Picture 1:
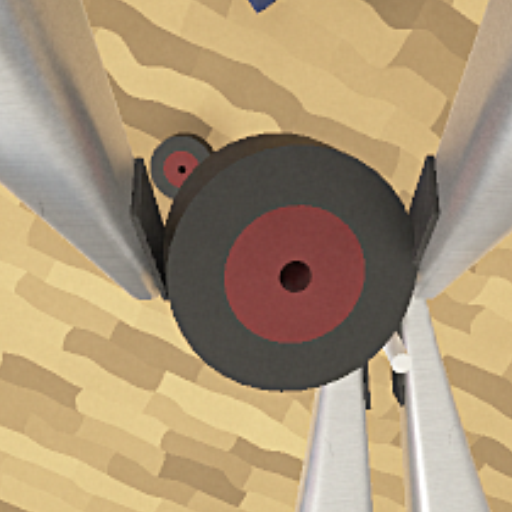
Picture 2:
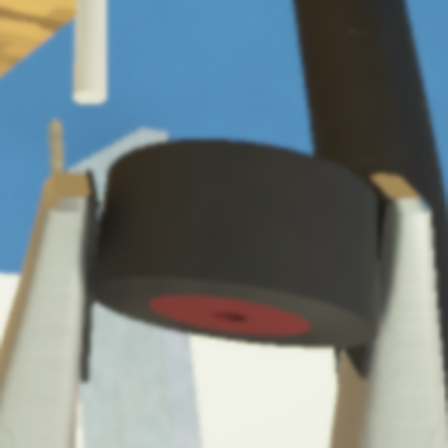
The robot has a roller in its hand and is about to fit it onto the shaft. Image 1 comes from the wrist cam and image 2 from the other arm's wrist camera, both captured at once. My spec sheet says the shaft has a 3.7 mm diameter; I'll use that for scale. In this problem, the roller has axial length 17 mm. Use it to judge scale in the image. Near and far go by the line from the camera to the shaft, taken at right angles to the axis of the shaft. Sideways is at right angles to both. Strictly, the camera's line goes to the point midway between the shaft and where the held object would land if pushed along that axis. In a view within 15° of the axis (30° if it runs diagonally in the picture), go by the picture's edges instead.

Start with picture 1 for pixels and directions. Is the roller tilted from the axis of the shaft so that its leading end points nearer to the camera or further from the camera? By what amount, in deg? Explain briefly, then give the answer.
Leading end at [274, 246]
10 mm back along its center line: [285, 262]
If it were straight, that would be at [276, 263]
The difference has a component of 3.4 px further from the camera
At about 6.33 px/mm, that's 3.4 / 6.33 = 0.5 mm
Its rear end leans asin(0.5 / 10) = 3° that way, so its leading end points nearer to the camera
=> 3 deg nearer

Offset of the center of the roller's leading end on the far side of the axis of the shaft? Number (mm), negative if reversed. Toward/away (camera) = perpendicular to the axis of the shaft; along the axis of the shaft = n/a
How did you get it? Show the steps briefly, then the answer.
Picture 1: leading end at [274, 246], shaft at [401, 363]
Picture 2: leading end at [237, 187], shaft at [89, 97]
Let g be the gap along the axis, d the offset away from picture 1's camera, and s the offset to the right in picture 1
s ≈ -13.6 mm
In picture 1 it looks -26.5 mm out along the axis: 0.45 g + 0.88 d + 0.1 s = -26.5
In picture 2 it looks 12.0 mm out along the axis: 0.92 g - 0.37 d + 0.1 s = 12.0
Solving: g = 2.5 mm, d = -29.9 mm
=> -29.9

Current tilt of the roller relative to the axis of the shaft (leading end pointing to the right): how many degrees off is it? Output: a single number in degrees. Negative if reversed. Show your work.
Leading end at [274, 246]
10 mm back along its center line: [285, 262]
If it were straight, that would be at [276, 263]
The difference has a component of 8.6 px to the right
At about 6.55 px/mm, that's 8.6 / 6.55 = 1.3 mm
Its rear end leans asin(1.3 / 10) = 7° that way, so its leading end points to the left
=> -7
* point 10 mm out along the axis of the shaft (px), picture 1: [414, 387]
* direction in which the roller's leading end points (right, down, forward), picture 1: [-0.17, -0.37, 0.91]
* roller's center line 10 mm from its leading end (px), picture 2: [232, 259]
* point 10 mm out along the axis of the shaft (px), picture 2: [87, 182]
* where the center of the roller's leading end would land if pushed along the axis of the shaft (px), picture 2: [236, 169]
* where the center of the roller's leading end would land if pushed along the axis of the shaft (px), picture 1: [273, 242]
